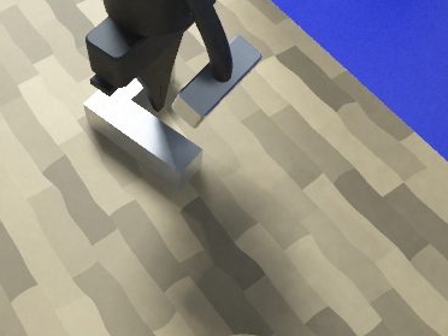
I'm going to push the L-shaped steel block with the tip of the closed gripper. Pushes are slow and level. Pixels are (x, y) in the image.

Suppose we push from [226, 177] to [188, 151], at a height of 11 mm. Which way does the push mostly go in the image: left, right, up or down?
left

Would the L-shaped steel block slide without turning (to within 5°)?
Yes.
